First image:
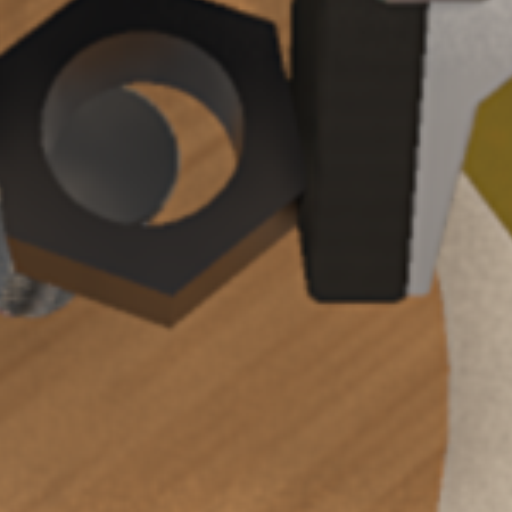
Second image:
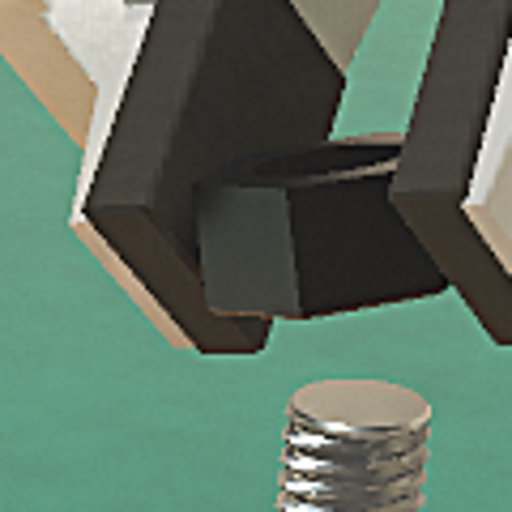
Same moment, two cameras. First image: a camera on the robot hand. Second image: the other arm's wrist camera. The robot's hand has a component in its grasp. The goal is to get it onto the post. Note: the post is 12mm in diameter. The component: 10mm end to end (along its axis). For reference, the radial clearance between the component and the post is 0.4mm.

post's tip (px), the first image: (107, 154)
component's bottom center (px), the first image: (142, 172)
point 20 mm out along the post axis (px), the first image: (176, 70)
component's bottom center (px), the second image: (347, 286)
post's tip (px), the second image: (360, 402)
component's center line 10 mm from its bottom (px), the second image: (332, 162)
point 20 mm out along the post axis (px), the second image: (384, 163)
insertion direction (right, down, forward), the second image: [-0.12, 0.99, 0.13]
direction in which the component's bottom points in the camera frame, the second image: [0.11, 0.99, 0.04]
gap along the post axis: 11 mm
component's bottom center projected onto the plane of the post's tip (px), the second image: (334, 418)
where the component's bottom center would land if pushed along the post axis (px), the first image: (106, 211)

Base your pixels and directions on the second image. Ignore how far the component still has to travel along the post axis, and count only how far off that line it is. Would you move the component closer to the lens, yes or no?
No

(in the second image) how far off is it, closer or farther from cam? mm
closer, 4 mm

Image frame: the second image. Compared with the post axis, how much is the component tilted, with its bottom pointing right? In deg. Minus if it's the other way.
12

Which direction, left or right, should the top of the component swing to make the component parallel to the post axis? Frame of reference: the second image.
right

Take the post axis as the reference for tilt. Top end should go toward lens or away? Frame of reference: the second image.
toward
